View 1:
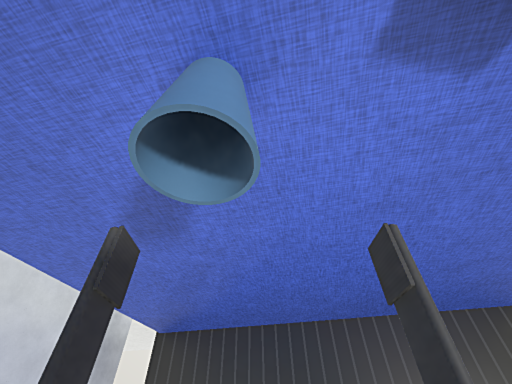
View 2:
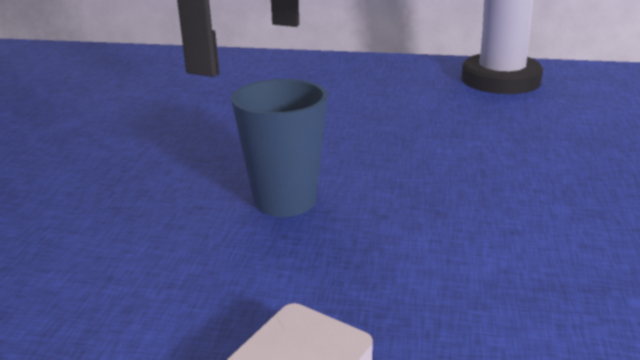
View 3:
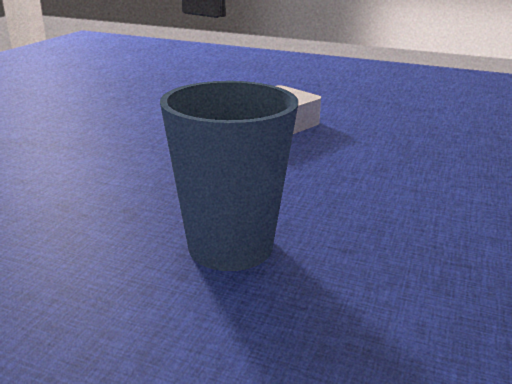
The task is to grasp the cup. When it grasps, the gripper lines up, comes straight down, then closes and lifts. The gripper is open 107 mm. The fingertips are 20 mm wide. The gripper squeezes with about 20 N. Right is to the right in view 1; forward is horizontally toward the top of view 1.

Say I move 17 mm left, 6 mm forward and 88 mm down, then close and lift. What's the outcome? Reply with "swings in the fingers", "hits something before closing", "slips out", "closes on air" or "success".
success
